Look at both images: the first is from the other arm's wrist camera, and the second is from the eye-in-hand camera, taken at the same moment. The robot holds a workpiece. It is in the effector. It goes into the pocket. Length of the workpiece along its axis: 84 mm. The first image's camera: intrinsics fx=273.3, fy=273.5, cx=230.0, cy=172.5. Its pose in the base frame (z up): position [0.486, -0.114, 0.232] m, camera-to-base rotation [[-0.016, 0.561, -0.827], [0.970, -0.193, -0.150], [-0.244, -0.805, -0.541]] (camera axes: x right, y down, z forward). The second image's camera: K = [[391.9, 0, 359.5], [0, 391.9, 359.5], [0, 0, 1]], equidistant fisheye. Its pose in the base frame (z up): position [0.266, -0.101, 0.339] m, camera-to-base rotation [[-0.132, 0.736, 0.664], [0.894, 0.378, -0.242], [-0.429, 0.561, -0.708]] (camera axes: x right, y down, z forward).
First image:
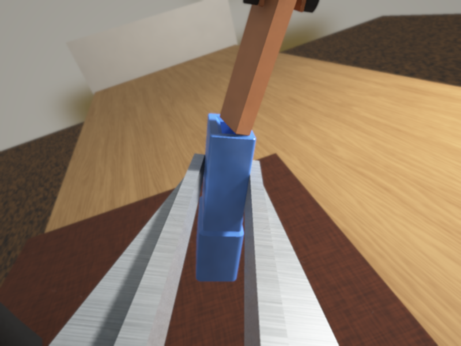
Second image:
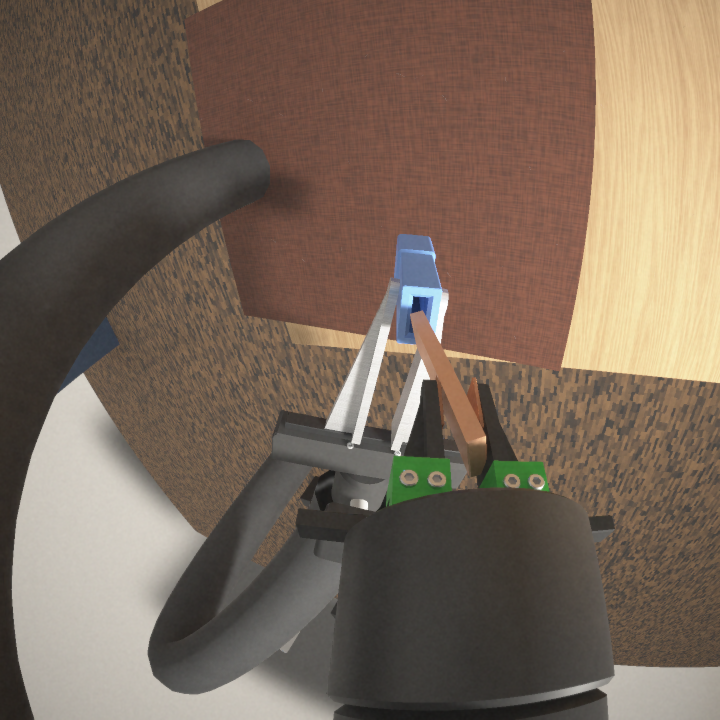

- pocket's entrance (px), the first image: [229, 124]
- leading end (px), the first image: [233, 126]
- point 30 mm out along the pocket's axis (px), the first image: [237, 52]
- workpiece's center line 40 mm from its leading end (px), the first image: [265, 26]
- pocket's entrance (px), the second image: [418, 317]
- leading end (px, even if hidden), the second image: [419, 328]
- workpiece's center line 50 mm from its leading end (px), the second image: [449, 393]
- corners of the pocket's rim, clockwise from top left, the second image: [413, 297], [429, 299], [423, 335], [408, 334]
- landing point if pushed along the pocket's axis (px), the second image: [419, 327]
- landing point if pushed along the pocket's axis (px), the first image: [233, 128]

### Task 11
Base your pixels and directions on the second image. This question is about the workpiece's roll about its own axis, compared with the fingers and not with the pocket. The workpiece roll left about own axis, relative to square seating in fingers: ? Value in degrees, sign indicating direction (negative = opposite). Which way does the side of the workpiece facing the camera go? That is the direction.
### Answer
+17

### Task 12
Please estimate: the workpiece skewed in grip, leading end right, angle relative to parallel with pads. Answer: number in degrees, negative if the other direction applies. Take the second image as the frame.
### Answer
-11

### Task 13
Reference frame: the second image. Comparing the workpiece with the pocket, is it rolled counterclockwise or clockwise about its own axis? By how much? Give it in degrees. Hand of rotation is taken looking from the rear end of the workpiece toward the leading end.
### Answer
counterclockwise, 17°

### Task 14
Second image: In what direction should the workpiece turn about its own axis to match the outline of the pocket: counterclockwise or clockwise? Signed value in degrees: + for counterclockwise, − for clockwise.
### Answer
-17

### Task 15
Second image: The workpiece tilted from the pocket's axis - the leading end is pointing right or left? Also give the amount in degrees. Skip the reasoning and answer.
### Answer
left, 11°

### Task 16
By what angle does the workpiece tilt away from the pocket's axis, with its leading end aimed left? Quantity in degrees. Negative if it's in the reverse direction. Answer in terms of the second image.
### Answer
+11

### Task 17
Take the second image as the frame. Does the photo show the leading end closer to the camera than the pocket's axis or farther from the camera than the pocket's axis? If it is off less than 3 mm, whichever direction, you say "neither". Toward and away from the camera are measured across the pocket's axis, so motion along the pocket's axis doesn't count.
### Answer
farther

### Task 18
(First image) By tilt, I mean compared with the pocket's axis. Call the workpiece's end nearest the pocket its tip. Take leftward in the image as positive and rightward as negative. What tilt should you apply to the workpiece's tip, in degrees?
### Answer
-11°
